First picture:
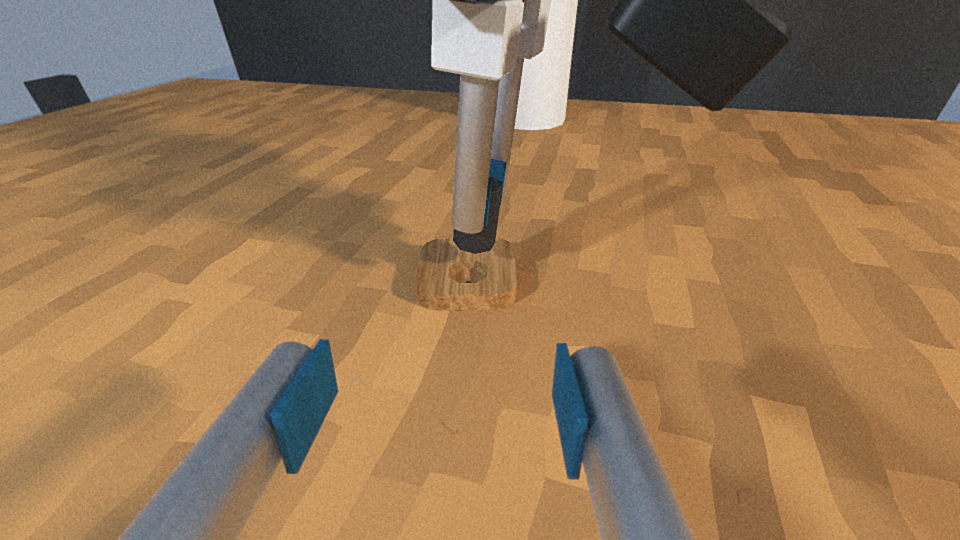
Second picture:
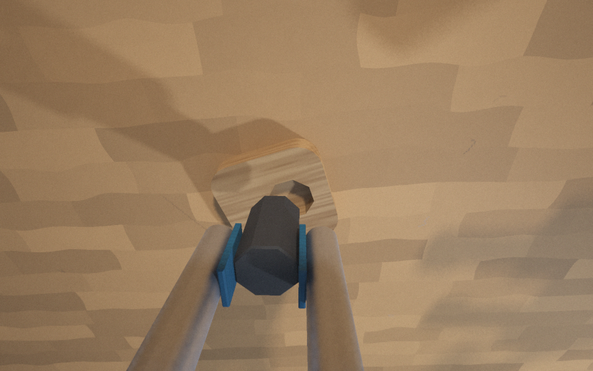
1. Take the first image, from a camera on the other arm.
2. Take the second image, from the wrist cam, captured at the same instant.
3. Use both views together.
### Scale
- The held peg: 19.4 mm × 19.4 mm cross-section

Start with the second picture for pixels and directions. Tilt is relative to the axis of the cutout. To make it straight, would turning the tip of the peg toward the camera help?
Yes

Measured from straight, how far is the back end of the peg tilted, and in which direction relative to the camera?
6.1°, toward the camera

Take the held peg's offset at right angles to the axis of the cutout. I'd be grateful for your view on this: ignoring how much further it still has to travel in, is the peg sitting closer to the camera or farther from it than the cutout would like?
closer

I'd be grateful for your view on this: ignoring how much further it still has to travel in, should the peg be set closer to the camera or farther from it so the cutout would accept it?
farther

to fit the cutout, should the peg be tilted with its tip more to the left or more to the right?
left

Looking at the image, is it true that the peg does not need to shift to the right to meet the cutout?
No

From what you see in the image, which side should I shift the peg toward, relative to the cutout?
The right

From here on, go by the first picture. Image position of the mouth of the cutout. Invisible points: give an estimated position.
(468, 271)

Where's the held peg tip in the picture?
(474, 242)

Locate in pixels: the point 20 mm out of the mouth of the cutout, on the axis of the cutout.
(466, 237)

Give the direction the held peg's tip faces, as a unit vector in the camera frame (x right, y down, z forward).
[-0.10, 0.79, 0.60]

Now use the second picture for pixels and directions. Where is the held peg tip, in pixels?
(275, 216)

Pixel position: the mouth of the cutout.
(291, 199)

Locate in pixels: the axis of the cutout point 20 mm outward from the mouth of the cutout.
(290, 228)

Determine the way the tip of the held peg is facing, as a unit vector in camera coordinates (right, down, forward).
[0.02, -0.43, 0.90]

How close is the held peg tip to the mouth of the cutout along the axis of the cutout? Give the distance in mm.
13.7 mm

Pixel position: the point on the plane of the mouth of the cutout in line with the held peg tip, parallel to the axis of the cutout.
(277, 197)

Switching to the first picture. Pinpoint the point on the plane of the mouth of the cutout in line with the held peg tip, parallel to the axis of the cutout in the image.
(474, 265)

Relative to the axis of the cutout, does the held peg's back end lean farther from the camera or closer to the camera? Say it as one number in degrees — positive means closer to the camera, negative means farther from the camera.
0.9
